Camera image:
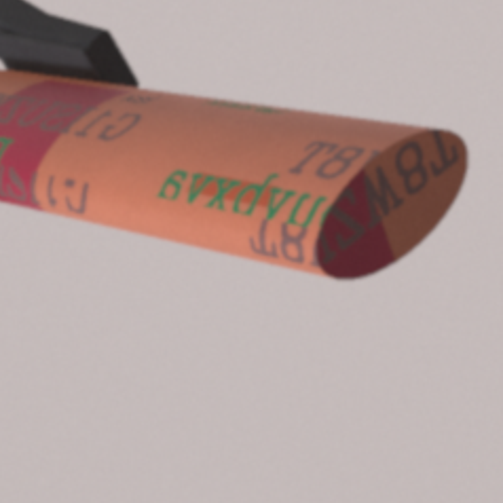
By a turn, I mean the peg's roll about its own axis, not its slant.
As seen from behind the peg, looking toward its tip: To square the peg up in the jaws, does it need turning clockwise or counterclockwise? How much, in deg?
Clockwise, 11°
